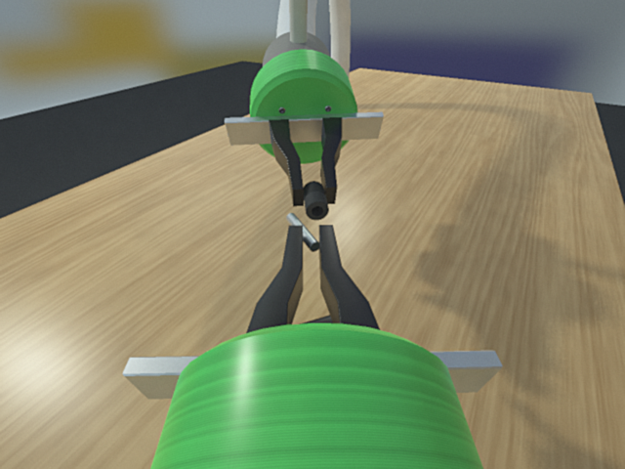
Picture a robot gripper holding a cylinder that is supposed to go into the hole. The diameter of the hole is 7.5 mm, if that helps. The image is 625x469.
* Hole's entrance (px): (317, 211)
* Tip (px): (290, 217)
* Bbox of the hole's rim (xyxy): [311, 206, 323, 216]
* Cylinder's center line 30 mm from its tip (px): (311, 242)
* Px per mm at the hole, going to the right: 1.7
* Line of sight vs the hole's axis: 36°
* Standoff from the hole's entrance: 4 mm
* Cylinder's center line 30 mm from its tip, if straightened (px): (293, 252)
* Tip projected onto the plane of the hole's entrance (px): (290, 213)
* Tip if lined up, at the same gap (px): (318, 214)
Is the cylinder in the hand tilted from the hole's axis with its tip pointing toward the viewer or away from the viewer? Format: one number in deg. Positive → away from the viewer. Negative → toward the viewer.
+7
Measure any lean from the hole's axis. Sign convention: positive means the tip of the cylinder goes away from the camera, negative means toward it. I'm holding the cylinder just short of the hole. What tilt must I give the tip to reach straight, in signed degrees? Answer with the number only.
-7
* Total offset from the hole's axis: 16 mm
